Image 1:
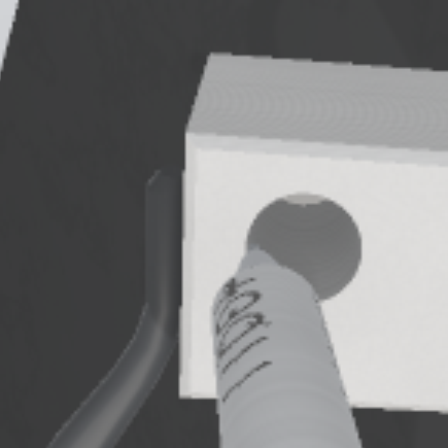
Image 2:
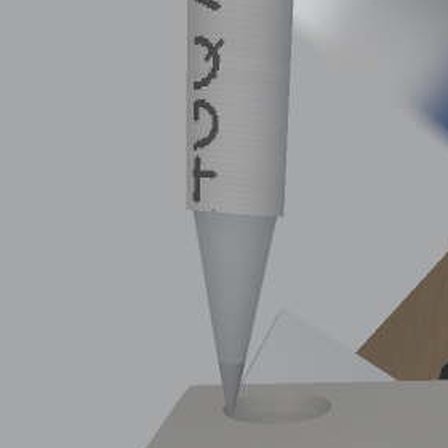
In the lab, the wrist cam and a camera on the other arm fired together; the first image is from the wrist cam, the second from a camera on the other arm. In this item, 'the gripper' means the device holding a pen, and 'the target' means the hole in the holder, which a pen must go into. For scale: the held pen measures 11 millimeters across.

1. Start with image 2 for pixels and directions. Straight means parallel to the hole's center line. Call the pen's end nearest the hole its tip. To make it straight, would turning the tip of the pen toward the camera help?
No
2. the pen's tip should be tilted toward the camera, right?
no
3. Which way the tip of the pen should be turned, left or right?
It should be turned to the right.
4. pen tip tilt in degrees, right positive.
-5.3
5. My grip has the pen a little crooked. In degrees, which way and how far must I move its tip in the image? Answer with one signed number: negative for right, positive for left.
-5.3°
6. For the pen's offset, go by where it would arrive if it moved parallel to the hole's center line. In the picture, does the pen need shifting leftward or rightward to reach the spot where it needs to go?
It needs shifting rightward.
